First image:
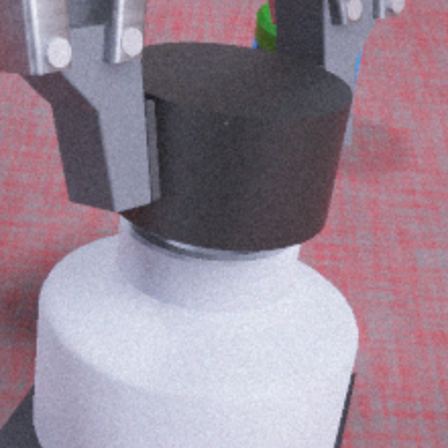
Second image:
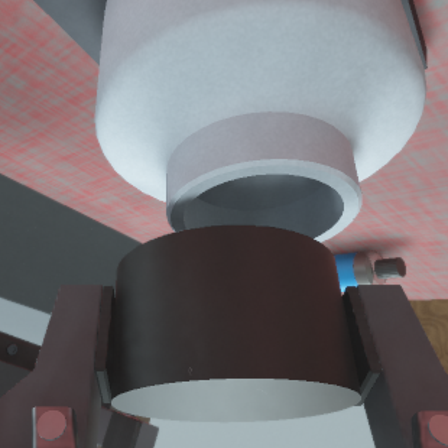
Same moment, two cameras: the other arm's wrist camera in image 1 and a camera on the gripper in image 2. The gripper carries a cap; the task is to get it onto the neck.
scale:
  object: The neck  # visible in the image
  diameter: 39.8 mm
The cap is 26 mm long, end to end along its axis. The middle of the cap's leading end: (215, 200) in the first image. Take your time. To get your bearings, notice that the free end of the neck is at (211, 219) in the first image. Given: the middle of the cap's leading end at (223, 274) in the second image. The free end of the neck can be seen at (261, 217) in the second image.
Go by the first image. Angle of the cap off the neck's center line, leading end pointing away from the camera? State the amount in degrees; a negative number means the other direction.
0
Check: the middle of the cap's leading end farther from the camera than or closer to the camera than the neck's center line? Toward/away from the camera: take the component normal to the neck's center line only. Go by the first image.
Closer
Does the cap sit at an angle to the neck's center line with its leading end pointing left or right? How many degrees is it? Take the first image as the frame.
0 deg
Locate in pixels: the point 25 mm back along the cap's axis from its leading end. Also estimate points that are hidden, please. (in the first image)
(233, 82)
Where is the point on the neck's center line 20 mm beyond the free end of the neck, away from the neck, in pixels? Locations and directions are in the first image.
(223, 133)
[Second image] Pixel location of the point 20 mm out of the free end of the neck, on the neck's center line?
(271, 310)
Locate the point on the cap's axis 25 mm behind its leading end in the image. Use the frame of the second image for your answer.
(232, 398)
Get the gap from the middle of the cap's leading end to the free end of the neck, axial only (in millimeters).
9.6 mm
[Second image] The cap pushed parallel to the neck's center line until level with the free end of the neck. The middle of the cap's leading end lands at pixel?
(221, 233)
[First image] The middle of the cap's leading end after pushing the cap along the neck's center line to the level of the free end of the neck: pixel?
(209, 241)
